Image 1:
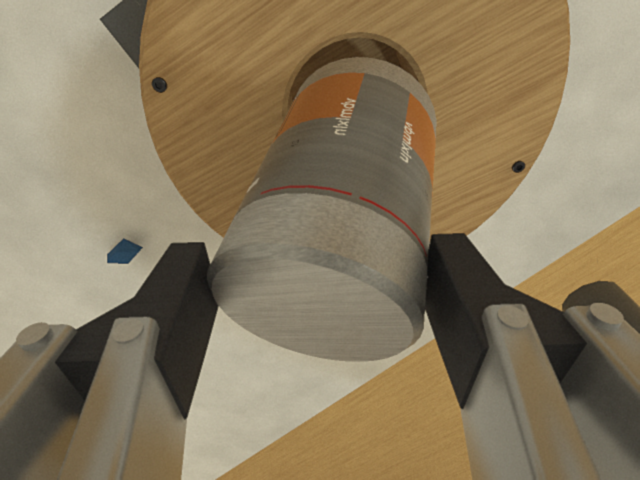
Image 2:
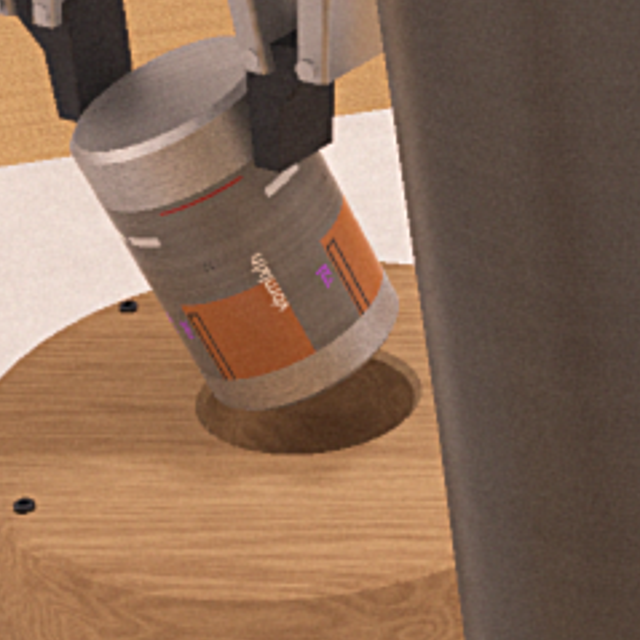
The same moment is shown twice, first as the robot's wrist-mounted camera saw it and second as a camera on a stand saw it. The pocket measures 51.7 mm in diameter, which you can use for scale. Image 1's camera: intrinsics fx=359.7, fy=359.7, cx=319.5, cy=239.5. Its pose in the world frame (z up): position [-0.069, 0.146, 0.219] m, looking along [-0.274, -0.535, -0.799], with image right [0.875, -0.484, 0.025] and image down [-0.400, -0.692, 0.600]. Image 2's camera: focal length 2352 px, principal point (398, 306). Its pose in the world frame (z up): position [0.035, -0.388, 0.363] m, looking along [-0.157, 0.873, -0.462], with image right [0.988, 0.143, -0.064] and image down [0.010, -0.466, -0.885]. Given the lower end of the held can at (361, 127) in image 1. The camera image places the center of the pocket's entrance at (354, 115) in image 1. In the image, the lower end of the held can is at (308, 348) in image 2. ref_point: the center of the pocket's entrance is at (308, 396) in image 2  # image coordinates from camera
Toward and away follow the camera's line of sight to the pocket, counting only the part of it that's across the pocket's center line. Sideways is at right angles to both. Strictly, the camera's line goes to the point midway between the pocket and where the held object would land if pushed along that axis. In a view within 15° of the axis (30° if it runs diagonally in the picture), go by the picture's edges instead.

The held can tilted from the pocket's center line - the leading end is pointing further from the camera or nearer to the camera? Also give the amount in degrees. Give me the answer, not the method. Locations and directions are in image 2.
1° further

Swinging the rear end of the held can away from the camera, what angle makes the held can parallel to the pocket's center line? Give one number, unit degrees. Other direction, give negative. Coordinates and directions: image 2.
1
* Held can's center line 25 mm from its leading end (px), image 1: (349, 173)
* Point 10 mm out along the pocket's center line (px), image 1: (357, 124)
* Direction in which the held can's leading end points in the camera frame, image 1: [0.23, -0.77, 0.60]
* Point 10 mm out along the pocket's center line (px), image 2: (305, 360)
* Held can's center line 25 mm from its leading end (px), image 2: (262, 267)
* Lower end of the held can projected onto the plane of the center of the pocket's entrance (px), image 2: (312, 397)
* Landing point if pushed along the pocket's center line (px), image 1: (357, 114)
